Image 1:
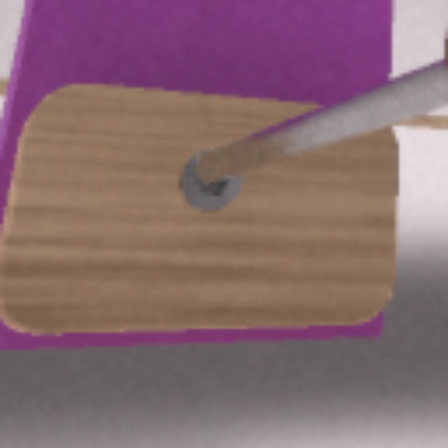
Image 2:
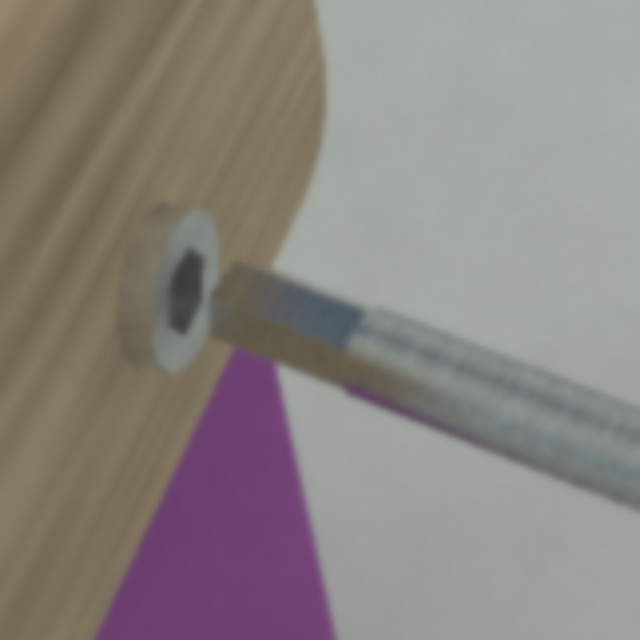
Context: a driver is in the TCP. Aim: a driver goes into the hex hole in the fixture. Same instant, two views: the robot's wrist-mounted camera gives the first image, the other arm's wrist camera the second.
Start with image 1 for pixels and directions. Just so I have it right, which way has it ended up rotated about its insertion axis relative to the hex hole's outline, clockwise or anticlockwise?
Anticlockwise

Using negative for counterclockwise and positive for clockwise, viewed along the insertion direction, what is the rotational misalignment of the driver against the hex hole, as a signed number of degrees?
-13°

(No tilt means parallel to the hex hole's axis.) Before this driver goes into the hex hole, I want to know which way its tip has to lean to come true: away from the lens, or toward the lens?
Away from the lens
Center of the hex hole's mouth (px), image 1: [213, 179]
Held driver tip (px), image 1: [209, 168]
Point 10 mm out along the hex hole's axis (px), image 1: [229, 171]
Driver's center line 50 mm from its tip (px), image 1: [378, 106]
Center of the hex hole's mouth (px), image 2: [186, 291]
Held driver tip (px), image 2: [227, 297]
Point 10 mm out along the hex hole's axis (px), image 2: [337, 317]
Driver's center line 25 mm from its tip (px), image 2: [583, 437]
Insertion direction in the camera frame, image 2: [-0.96, -0.16, 0.24]
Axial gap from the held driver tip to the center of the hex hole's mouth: 0.0020 m
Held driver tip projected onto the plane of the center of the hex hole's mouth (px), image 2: [197, 292]
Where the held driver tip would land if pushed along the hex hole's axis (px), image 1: [206, 170]
